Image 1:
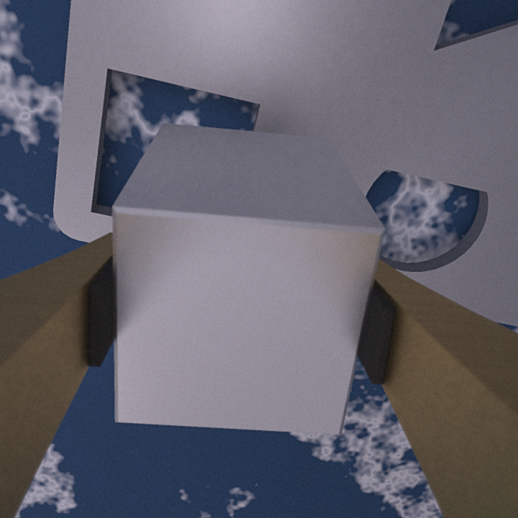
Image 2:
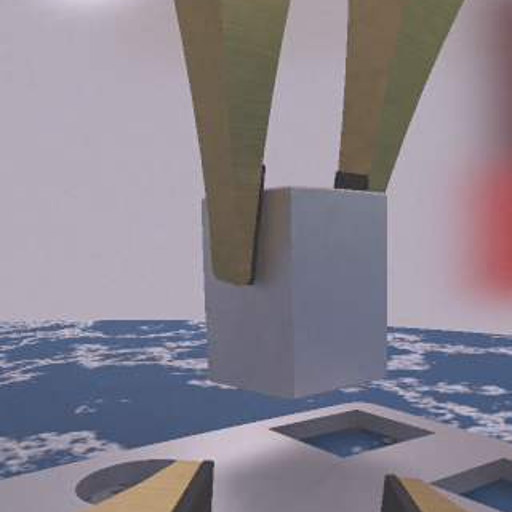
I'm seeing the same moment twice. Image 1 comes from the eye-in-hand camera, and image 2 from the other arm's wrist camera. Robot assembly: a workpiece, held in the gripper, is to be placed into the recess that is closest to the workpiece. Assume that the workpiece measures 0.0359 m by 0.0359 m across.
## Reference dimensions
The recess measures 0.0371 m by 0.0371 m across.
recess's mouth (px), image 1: (172, 160)
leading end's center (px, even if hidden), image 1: (239, 207)
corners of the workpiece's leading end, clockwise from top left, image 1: (166, 125), (325, 140), (304, 279), (162, 269)
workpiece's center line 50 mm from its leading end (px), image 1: (239, 325)
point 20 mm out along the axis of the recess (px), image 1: (162, 184)
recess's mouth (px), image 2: (351, 430)
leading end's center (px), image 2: (297, 380)
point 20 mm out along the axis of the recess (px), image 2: (351, 366)
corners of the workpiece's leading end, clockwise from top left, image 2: (211, 382), (299, 364), (383, 379), (294, 400)
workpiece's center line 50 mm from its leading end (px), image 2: (294, 202)
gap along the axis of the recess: 17.8 mm
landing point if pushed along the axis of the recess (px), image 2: (298, 440)
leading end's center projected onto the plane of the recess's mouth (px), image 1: (239, 183)

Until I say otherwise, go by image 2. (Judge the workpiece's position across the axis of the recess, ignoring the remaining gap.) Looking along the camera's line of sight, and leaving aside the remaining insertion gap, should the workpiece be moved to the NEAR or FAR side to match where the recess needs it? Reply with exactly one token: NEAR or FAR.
FAR

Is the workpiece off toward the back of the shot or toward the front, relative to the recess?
Toward the front

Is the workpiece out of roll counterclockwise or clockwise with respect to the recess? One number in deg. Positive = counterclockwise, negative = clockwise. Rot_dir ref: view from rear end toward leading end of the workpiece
8

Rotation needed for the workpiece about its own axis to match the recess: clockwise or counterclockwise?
clockwise

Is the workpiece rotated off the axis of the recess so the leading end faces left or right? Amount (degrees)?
0°
